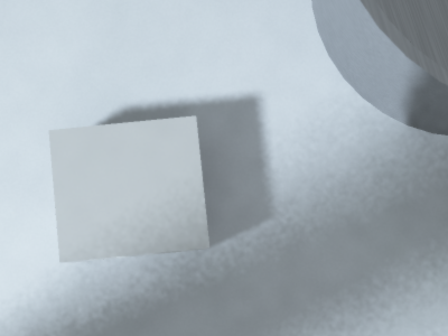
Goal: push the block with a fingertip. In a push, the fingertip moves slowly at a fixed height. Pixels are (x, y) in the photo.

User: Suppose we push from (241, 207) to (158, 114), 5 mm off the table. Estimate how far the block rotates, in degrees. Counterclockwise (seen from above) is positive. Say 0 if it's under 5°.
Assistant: 28
